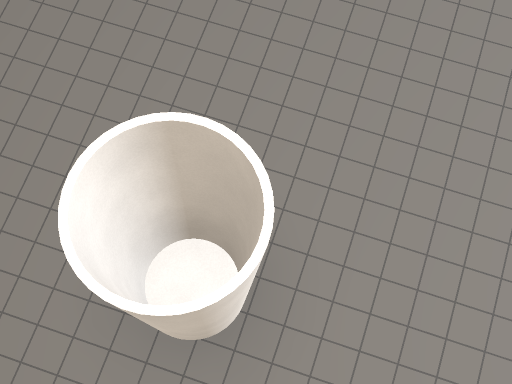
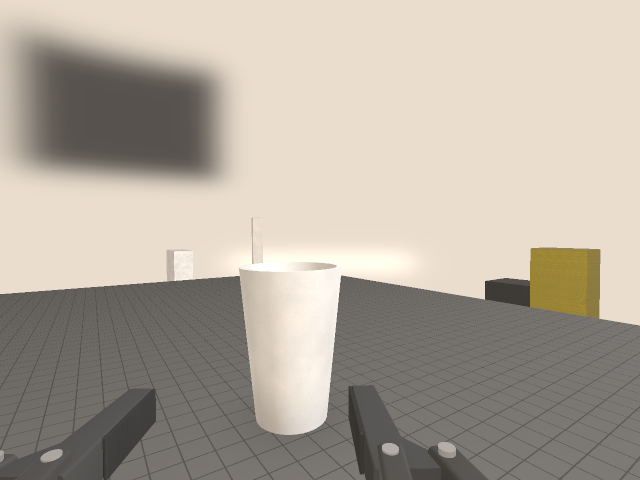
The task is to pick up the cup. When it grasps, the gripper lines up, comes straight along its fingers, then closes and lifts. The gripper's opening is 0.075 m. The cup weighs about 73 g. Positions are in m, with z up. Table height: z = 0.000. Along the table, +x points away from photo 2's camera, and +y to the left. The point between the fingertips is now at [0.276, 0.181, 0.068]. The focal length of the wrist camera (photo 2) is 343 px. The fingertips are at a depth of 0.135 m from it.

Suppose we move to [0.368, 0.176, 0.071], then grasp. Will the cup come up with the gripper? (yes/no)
no
